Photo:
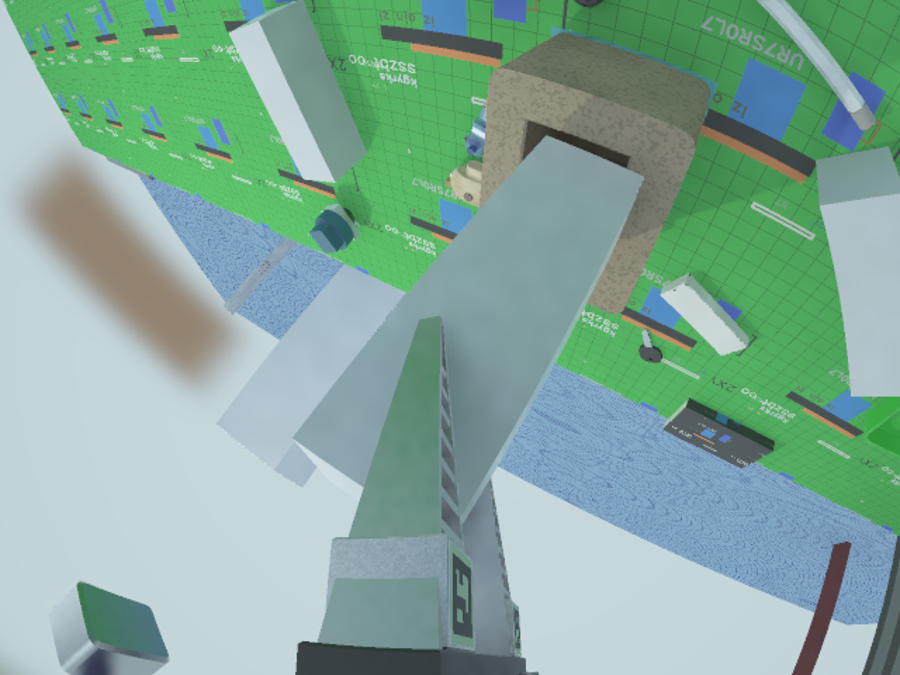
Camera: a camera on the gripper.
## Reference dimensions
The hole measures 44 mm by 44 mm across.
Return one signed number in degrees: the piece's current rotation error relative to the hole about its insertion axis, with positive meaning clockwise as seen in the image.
2
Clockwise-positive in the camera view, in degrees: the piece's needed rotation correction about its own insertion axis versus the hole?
-2°
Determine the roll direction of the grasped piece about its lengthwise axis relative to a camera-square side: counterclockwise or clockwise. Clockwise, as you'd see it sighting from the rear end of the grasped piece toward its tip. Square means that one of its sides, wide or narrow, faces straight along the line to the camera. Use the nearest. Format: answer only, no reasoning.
Counterclockwise
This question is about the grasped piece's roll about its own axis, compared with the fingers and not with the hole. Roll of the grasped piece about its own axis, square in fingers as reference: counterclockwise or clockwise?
Clockwise
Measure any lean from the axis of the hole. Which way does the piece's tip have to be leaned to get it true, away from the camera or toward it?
Away
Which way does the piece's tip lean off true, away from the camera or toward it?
Toward
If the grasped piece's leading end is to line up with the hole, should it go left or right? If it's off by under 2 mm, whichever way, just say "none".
Left
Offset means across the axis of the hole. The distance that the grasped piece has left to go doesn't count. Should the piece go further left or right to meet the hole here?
left
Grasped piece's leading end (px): [582, 194]
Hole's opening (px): [567, 181]
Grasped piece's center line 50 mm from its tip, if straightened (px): [534, 266]
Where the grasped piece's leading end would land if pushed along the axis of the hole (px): [586, 189]
